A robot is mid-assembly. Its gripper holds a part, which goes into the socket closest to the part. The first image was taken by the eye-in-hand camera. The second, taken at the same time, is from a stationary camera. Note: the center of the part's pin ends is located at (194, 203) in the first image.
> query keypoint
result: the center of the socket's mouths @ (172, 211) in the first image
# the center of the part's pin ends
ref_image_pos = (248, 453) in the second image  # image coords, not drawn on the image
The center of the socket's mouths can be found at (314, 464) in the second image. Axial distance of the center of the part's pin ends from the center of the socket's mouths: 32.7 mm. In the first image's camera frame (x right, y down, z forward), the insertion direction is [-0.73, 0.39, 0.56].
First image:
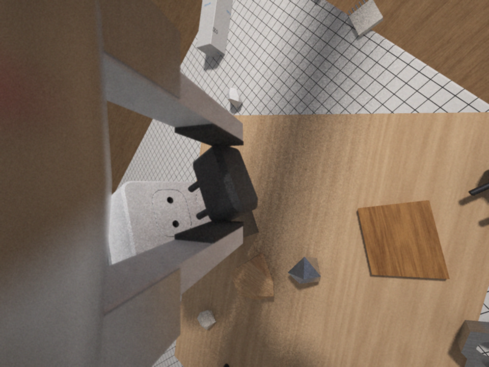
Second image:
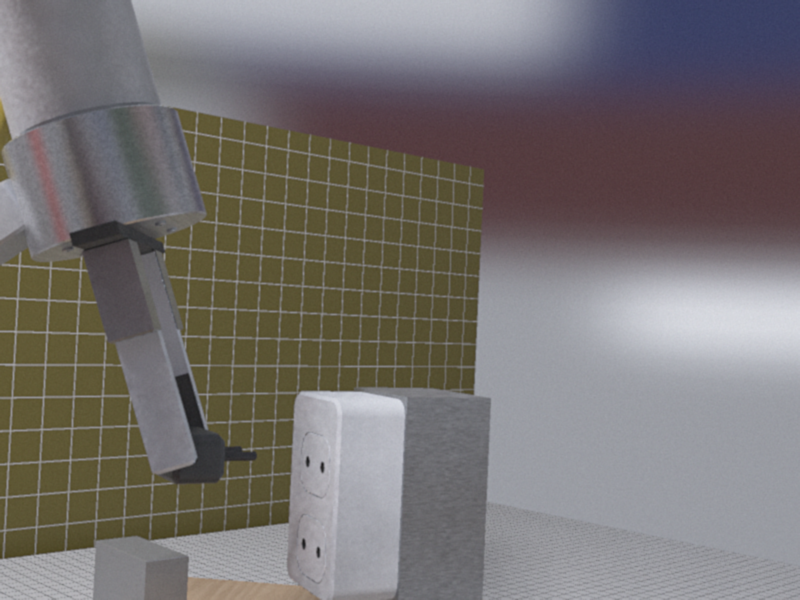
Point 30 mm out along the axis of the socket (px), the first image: (196, 198)
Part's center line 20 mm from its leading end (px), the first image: (213, 190)
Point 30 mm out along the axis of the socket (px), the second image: (255, 465)
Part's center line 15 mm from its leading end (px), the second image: (218, 453)
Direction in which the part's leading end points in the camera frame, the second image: [0.87, 0.05, 0.48]
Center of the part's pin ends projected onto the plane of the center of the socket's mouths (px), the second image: (312, 452)
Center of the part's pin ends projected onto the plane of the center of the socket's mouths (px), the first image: (167, 217)

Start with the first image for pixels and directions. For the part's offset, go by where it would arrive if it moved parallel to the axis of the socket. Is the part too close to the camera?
Yes.

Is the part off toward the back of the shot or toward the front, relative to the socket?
Toward the front

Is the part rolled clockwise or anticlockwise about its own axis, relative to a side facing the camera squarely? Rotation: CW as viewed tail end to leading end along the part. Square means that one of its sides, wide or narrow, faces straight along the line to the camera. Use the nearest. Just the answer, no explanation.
Clockwise

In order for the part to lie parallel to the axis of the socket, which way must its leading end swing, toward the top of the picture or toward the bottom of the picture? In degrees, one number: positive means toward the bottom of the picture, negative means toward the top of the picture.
-2

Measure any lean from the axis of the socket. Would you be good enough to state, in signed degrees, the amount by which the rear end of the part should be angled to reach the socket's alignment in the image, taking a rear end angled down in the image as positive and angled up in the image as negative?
+2°

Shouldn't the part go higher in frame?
Yes

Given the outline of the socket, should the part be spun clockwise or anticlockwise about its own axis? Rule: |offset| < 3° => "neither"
neither

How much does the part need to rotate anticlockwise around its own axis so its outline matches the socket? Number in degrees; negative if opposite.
0

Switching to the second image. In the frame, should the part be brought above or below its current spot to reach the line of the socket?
Below
